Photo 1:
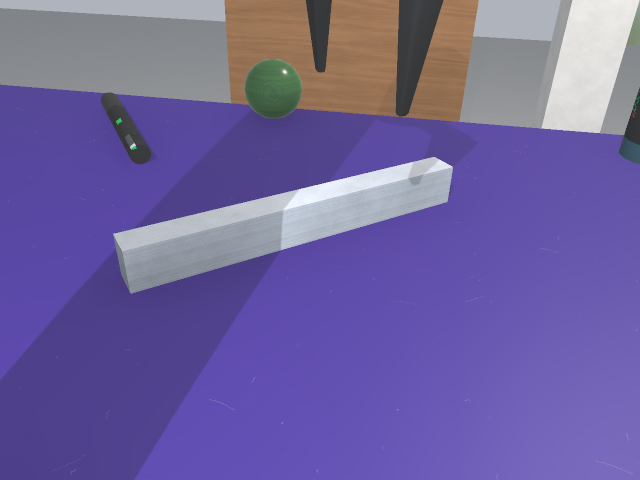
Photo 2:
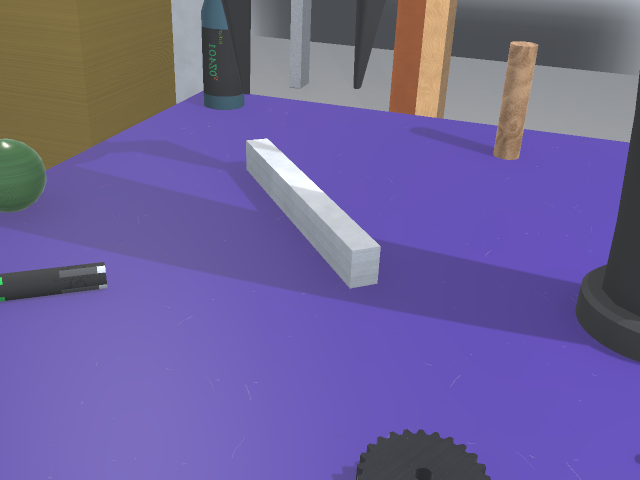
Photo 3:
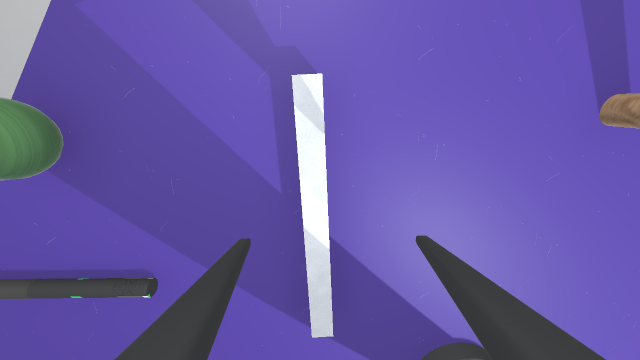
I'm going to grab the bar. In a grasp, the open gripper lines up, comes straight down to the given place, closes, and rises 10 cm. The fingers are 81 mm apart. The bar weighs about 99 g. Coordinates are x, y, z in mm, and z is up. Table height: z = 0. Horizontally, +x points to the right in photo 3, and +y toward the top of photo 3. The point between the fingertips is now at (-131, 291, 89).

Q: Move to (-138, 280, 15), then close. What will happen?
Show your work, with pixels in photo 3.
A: Open fingertips: (265, 202) and (369, 201)
Their height above the table: 15 mm
Way in: clear.
The fingers overlap it by 11 mm from their tips.
Width at the pads: 19 mm
Once gripped, the pads press on it head-on.
Weight: about 99 g
Center of mass: (315, 220), 17 mm horizontally from the middle of where it's gripped
The pads can hold that.
Answer: It's held firmly, and lifts cleanly.
